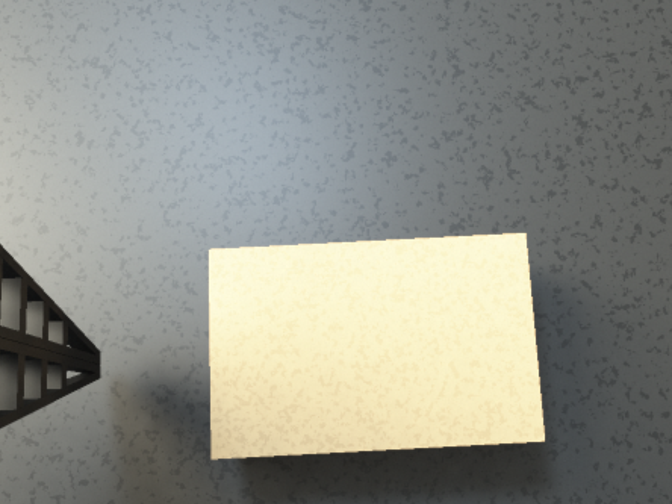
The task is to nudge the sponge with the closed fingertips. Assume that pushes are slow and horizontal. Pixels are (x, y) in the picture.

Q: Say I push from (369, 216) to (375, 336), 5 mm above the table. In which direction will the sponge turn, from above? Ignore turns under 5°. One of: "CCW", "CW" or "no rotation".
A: no rotation
